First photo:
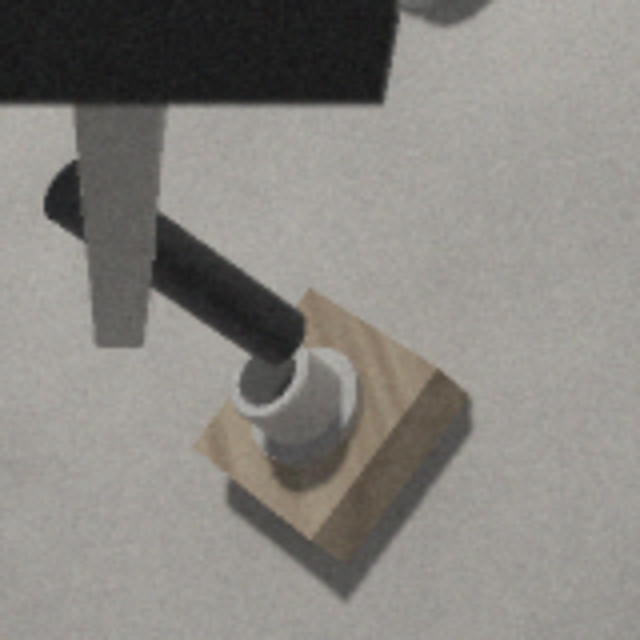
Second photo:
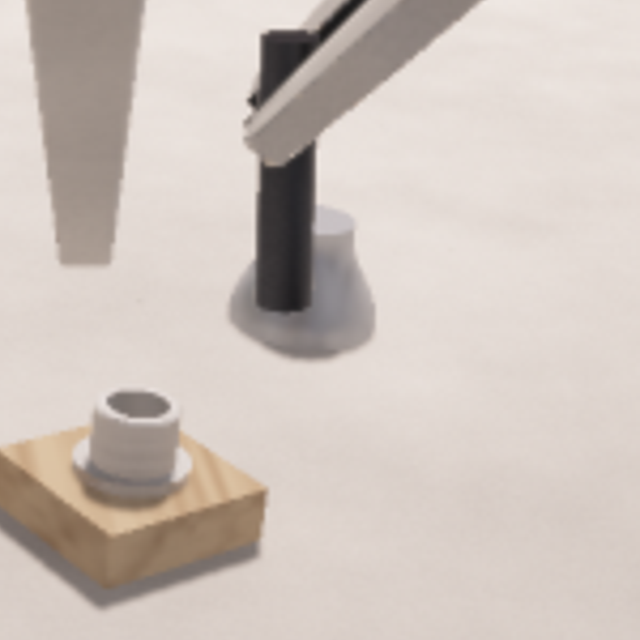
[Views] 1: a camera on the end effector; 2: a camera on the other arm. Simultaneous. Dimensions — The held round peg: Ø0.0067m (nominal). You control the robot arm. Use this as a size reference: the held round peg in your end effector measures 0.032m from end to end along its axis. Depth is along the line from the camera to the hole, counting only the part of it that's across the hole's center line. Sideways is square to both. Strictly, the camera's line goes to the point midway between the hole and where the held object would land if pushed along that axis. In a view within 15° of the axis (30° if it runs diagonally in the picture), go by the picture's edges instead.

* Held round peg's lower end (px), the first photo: (281, 337)
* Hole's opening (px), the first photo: (267, 375)
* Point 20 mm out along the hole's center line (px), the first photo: (166, 299)
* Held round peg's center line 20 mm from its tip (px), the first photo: (151, 247)
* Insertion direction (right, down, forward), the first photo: [0.61, 0.45, 0.65]
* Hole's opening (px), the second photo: (138, 404)
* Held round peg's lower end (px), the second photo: (283, 302)
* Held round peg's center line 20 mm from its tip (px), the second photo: (287, 137)
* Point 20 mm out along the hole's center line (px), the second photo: (154, 258)
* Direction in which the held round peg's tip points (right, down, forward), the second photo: [0.00, 0.97, 0.23]
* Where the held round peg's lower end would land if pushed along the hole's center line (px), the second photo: (261, 463)
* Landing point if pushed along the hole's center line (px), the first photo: (388, 422)

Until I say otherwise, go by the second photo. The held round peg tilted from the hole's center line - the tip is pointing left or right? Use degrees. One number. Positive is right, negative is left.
+6

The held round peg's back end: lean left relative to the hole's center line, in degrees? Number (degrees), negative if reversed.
+6

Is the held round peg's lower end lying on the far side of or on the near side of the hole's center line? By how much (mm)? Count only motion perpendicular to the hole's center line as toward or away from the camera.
Near side, 12.1 mm

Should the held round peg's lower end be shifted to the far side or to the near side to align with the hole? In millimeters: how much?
Far side, 12.1 mm

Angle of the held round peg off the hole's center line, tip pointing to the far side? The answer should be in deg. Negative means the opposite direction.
-2

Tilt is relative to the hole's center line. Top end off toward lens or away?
away

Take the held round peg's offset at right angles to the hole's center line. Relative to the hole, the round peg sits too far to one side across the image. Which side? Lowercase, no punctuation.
right

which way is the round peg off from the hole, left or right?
right
